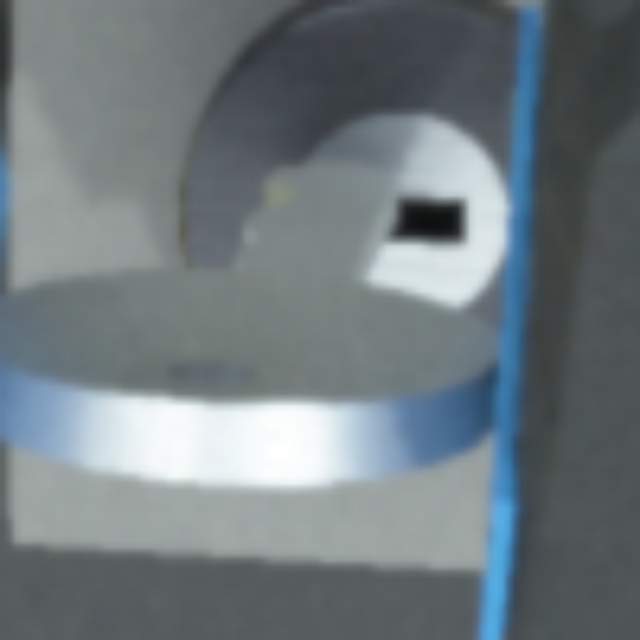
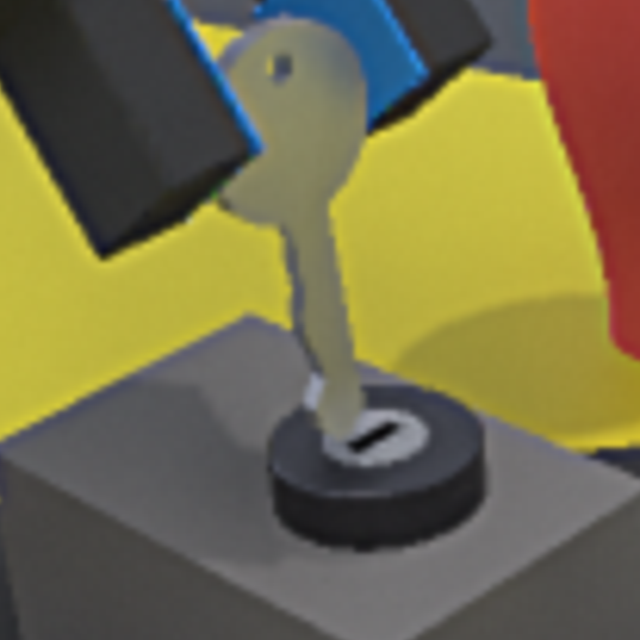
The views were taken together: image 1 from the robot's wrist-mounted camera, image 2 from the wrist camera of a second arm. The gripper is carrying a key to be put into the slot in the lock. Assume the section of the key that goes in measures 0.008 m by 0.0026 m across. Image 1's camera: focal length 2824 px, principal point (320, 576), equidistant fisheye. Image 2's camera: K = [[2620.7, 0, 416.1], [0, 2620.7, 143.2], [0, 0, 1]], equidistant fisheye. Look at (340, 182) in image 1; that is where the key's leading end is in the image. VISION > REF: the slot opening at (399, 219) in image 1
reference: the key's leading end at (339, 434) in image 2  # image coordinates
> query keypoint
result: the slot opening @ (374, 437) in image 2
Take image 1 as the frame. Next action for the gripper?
Tilt the key's rear end 3 degrees right and 2 degrees toward the bottom of the picture, pivoting on its leading end. Move the key 3.8 mm right and 2.7 mm toward the bottom of the picture. Then slide it straight in.
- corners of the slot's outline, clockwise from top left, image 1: (333, 191), (467, 198), (465, 246), (331, 239)
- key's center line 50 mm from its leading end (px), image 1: (219, 391)
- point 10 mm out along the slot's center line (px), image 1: (392, 259)
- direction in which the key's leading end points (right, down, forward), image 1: [0.12, -0.33, 0.94]
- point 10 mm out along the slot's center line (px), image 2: (367, 371)
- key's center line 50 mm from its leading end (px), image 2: (275, 89)
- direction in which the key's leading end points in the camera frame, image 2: [0.14, 0.90, 0.41]
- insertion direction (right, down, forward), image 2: [0.08, 0.91, 0.41]
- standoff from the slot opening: 1.3 mm
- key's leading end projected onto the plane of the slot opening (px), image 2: (340, 443)
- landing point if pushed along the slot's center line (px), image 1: (341, 177)
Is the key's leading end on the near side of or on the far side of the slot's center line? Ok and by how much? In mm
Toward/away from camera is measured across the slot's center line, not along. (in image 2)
near side, 0.6 mm
